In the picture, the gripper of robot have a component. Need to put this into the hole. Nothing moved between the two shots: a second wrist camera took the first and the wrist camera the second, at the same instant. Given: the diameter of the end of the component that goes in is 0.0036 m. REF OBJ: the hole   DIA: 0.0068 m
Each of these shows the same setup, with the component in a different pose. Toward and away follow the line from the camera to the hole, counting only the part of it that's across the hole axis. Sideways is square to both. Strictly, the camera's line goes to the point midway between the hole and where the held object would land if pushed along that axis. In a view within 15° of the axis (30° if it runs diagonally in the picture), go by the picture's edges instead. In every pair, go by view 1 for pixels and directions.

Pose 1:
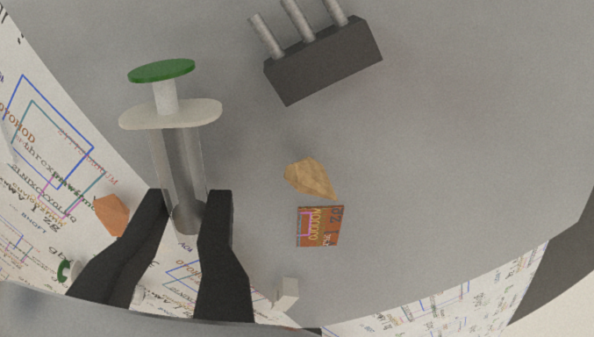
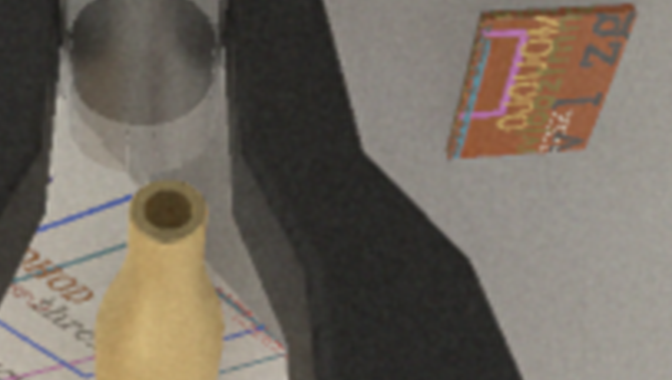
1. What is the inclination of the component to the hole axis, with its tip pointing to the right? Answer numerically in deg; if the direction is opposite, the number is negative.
0
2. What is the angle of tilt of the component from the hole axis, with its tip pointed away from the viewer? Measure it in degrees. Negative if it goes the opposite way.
-2
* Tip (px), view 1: [199, 249]

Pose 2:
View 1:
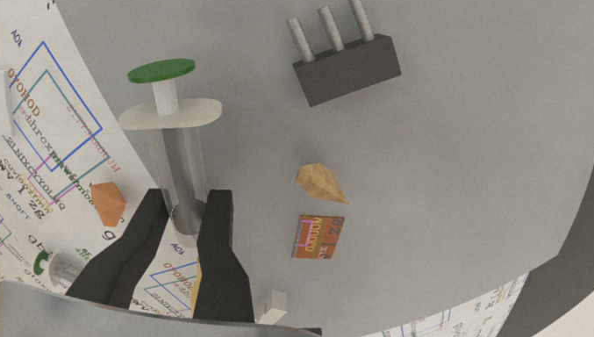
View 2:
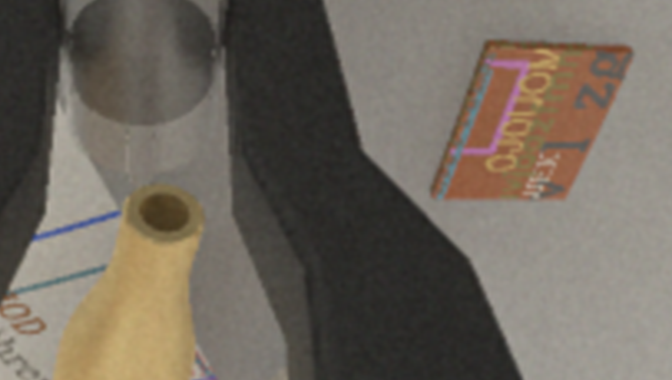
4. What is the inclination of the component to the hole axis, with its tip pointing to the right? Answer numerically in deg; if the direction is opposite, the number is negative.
8
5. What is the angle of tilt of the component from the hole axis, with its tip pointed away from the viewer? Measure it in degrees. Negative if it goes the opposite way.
3
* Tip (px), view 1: [199, 249]

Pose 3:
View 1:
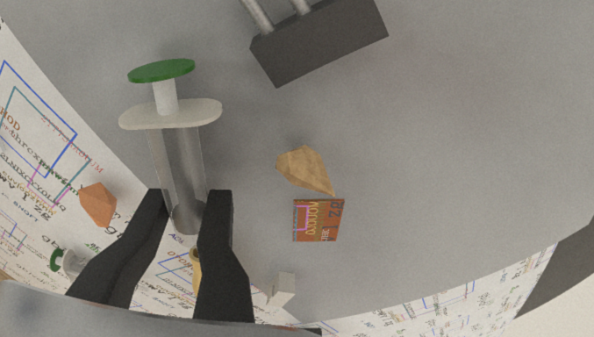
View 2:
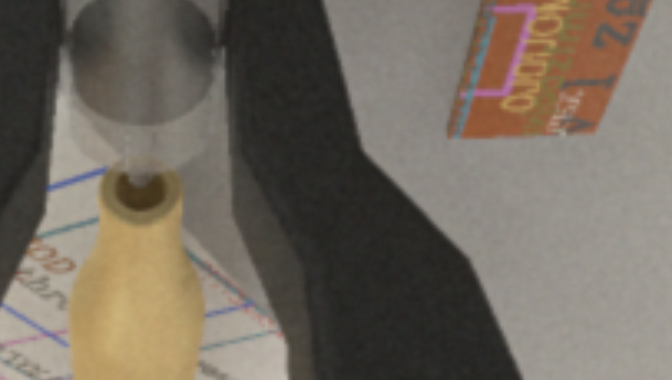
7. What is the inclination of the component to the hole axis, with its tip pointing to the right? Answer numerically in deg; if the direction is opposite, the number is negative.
-2
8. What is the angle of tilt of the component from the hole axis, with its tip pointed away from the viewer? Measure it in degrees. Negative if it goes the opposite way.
-4
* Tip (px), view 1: [199, 249]
